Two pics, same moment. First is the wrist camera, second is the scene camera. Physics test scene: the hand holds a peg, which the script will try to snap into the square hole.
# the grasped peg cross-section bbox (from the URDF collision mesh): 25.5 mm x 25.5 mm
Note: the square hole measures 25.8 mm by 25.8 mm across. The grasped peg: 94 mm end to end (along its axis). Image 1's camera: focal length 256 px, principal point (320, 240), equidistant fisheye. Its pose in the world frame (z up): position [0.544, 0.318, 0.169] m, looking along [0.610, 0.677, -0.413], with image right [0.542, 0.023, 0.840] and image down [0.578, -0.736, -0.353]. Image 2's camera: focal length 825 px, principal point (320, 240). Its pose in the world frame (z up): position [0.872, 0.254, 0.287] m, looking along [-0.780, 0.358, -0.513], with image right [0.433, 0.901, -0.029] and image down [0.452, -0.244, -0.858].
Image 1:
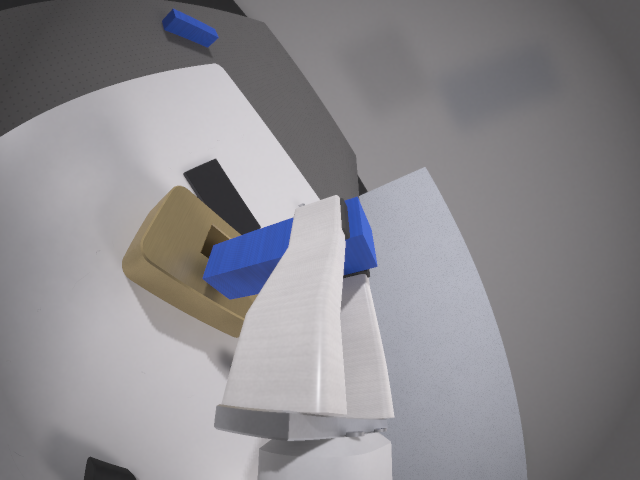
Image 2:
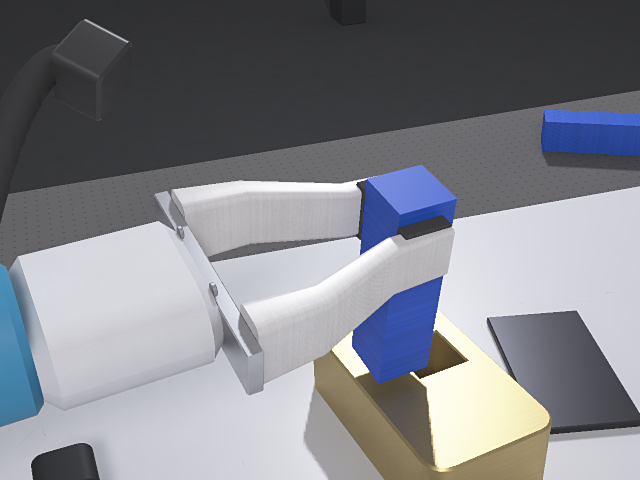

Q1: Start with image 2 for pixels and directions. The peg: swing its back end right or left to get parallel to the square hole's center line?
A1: left
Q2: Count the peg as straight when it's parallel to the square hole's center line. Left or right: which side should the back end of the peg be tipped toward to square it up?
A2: Left
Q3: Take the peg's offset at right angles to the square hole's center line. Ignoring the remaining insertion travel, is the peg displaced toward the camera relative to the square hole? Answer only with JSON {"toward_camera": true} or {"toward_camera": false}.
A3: {"toward_camera": true}
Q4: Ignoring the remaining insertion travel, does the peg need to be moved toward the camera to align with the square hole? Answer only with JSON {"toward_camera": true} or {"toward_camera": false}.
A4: {"toward_camera": false}
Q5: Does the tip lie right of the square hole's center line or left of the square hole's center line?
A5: left
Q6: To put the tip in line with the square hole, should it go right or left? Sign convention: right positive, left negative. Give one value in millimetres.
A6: 18
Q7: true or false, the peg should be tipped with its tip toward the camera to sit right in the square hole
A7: true
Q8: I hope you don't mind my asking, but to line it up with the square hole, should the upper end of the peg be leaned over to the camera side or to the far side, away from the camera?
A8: Far side
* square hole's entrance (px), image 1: (220, 248)
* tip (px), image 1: (221, 272)
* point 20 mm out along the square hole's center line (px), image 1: (239, 238)
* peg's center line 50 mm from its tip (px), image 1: (289, 253)
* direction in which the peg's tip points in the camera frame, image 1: [-0.91, 0.26, 0.31]
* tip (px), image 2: (388, 356)
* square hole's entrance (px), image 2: (428, 353)
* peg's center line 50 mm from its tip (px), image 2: (399, 274)
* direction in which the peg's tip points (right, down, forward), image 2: [-0.04, 0.78, 0.63]
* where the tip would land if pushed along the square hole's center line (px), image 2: (388, 369)
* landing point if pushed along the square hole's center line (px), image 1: (213, 276)
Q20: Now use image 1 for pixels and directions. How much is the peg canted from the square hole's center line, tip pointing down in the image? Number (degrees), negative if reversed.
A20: -7.0
